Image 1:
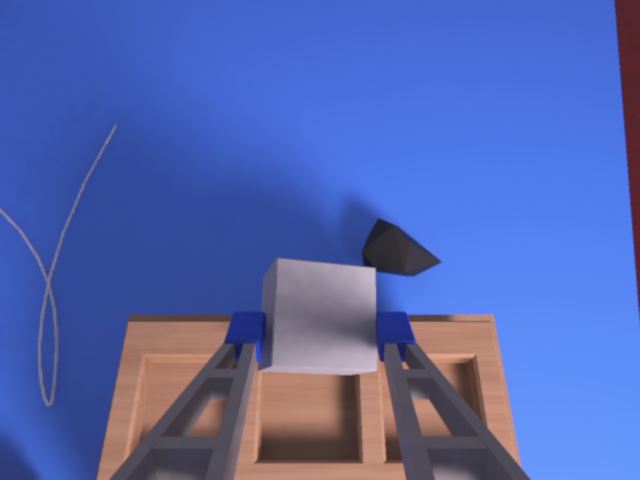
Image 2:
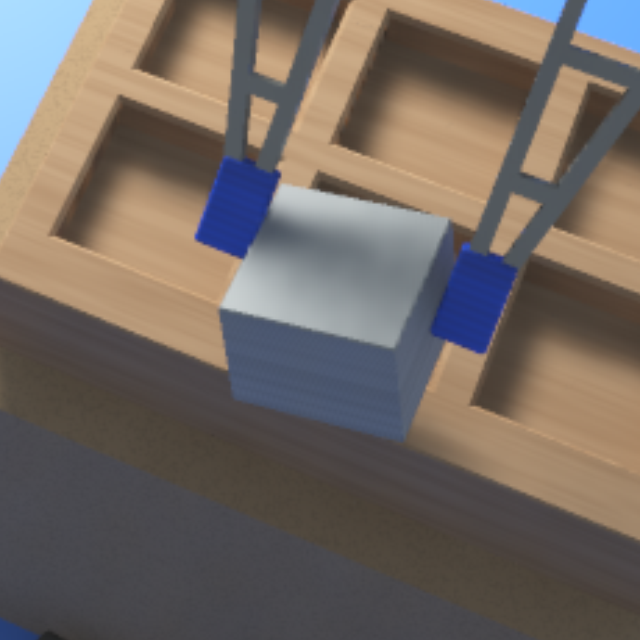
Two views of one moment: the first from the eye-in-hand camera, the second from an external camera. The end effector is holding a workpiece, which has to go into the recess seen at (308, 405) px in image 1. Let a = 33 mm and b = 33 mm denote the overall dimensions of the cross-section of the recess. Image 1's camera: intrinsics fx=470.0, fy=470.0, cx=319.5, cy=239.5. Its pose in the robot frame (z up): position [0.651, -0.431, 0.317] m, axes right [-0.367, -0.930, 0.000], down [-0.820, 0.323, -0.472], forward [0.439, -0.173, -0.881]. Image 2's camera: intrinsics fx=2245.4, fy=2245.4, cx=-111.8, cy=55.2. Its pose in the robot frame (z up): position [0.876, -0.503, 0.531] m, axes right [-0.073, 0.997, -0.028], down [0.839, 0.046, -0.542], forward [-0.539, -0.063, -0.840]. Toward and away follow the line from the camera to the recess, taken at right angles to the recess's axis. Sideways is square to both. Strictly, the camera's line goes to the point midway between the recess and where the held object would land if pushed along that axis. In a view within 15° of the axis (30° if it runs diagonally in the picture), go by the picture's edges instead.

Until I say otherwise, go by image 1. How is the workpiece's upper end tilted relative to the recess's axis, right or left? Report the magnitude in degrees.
16° right
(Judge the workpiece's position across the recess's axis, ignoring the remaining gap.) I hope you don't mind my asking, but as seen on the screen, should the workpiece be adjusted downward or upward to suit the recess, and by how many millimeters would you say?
Downward, 23.8 mm
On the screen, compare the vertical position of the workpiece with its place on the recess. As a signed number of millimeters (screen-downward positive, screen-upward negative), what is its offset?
-23.8 mm
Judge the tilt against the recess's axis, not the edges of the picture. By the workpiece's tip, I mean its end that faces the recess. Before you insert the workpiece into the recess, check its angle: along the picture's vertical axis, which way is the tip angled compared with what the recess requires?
Up
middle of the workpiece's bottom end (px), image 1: (305, 325)
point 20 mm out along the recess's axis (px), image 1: (307, 395)
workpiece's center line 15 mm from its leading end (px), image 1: (317, 318)
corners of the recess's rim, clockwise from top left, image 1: (262, 356), (355, 356), (359, 459), (256, 459)
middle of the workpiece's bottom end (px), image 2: (346, 355)
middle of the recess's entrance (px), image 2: (374, 277)
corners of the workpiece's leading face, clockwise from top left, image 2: (293, 274), (458, 312), (403, 444), (233, 400)
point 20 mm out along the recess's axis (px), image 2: (391, 227)
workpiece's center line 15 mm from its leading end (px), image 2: (340, 300)
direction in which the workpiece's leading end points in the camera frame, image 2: [0.21, 0.73, 0.65]
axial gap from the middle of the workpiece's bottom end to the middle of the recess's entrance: 12.6 mm
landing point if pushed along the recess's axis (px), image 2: (336, 385)
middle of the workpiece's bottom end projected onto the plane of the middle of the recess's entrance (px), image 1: (306, 336)
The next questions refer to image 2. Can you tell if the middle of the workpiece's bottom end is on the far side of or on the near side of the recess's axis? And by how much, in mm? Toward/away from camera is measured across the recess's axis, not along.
23.8 mm to the near side
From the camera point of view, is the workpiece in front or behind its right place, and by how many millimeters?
In front, 23.8 mm
